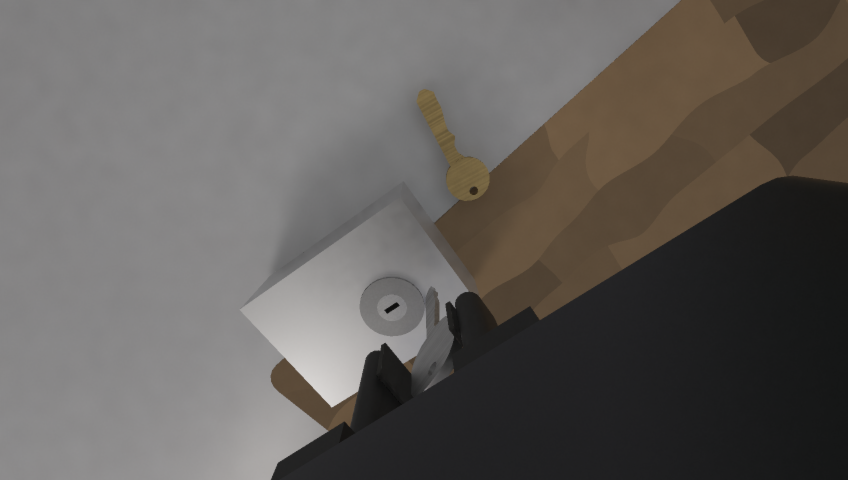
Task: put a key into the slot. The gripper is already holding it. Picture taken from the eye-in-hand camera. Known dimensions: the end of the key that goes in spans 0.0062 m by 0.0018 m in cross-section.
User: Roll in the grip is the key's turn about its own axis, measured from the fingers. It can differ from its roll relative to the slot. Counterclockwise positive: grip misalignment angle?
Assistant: +23°

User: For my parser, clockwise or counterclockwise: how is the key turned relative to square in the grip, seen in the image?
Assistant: counterclockwise

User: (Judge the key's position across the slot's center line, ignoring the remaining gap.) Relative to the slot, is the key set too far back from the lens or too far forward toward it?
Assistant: Too far forward toward the lens, 13 mm.

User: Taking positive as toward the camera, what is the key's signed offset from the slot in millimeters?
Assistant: +13 mm

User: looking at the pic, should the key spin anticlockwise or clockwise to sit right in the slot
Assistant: clockwise

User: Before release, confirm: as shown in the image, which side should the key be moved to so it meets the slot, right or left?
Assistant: Left
